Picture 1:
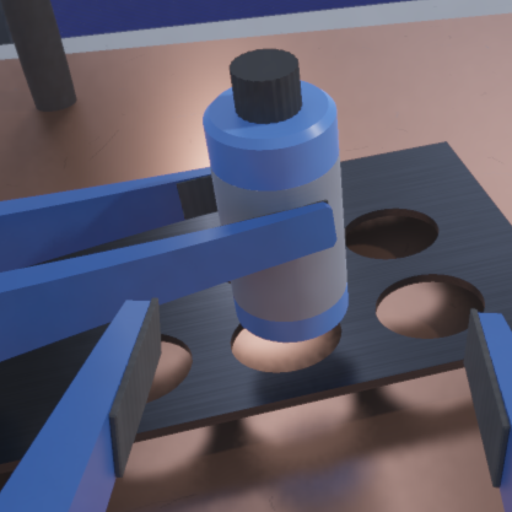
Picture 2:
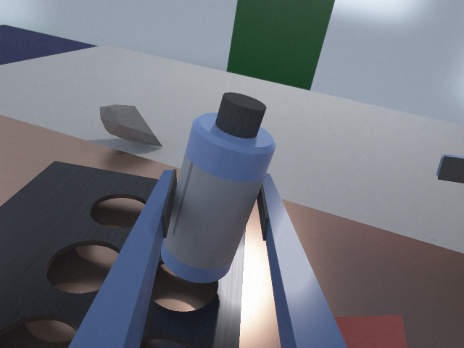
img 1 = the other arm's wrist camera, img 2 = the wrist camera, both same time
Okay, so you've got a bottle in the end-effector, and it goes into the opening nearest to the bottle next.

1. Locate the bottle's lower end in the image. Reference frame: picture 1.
(292, 308)
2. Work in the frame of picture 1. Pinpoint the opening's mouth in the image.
(286, 335)
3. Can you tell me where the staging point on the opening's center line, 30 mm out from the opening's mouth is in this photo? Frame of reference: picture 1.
(273, 259)
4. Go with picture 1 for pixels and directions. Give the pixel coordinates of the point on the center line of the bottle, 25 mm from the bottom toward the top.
(285, 245)
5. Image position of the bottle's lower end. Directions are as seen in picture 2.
(195, 258)
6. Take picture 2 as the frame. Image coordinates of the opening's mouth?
(182, 281)
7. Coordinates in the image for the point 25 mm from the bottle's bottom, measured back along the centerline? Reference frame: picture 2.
(207, 218)
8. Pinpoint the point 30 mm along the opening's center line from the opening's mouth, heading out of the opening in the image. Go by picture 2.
(189, 235)
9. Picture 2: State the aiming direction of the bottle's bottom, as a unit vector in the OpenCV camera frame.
[-0.28, 0.85, 0.45]
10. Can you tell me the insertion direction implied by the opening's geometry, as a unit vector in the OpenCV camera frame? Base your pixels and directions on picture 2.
[-0.16, 0.86, 0.48]
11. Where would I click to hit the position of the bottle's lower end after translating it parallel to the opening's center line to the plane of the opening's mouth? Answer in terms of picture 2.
(192, 278)
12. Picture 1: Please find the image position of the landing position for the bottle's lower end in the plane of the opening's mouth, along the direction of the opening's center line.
(298, 341)
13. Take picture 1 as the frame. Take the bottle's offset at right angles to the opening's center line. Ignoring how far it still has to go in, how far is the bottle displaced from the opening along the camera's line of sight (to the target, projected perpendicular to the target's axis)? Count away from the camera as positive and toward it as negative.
-4.2 mm
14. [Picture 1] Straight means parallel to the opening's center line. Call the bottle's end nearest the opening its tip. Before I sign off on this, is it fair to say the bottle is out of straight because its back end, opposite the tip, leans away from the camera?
No
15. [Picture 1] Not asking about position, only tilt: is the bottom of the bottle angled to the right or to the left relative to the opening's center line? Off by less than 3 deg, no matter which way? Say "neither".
neither
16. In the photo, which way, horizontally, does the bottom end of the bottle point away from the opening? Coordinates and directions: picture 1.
Left
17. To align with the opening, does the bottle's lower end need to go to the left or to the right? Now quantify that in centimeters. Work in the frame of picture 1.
left, 0.35 cm
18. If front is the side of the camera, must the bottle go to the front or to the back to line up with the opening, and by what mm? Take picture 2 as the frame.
To the front, 2.8 mm.
